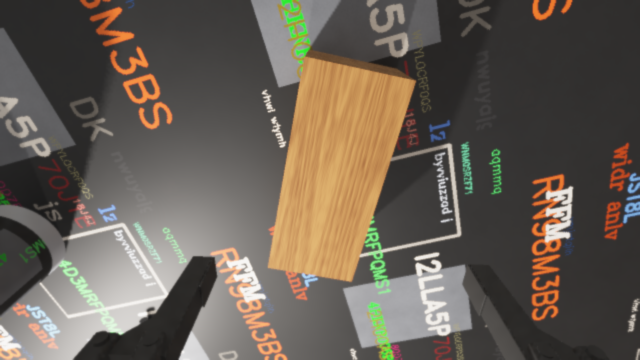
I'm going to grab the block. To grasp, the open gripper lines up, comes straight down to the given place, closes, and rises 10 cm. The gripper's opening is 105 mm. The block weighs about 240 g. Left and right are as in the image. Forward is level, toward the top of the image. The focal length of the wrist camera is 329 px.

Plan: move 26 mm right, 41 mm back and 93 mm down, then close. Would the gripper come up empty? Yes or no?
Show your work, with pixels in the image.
Open fingertips: (296, 225) and (440, 230)
Their height above the table: 24 mm
Way in: a finger hits the block at (292, 253).
Answer: Yes

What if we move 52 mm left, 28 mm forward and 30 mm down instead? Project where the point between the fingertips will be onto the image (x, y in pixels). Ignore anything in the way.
(228, 180)

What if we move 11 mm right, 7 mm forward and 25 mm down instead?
(360, 223)

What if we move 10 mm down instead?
(339, 255)
